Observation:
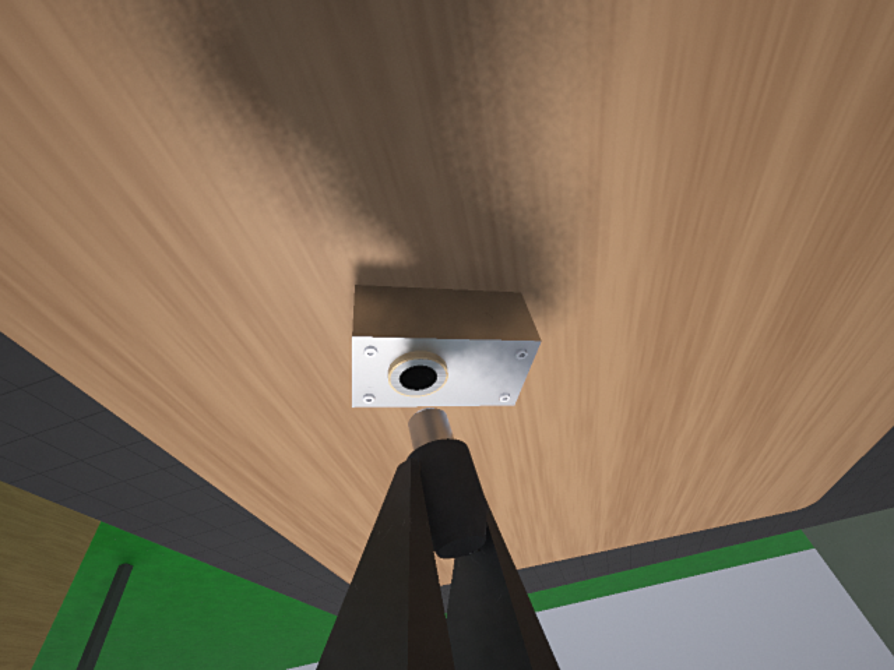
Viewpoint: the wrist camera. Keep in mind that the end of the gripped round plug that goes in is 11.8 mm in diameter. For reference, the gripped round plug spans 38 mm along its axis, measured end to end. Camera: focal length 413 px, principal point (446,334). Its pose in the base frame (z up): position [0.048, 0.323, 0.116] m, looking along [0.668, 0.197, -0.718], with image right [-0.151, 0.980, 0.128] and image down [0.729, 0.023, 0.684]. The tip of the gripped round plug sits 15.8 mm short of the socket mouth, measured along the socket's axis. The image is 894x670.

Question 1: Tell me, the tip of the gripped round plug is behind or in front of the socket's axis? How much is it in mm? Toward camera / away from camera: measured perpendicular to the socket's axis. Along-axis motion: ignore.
in front, 1.0 mm
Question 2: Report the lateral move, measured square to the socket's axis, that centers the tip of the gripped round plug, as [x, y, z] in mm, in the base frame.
[1.2, -1.0, 0.0]
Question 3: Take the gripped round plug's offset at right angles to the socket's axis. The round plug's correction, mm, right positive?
-1.2 mm
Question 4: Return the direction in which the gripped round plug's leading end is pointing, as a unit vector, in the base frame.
[0.02, -0.12, -0.99]
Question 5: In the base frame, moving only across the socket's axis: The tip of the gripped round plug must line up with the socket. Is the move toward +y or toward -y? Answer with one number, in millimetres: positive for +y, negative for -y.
-1.0
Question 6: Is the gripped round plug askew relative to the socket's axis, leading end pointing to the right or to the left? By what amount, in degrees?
left, 7°
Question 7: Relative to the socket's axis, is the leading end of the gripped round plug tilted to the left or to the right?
left
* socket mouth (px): (418,378)
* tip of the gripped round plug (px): (426,416)
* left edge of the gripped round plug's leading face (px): (412,419)
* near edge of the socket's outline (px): (416,365)
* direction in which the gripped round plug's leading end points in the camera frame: [-0.25, -0.67, 0.70]
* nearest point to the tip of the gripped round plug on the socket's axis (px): (422,418)
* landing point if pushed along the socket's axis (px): (421,375)
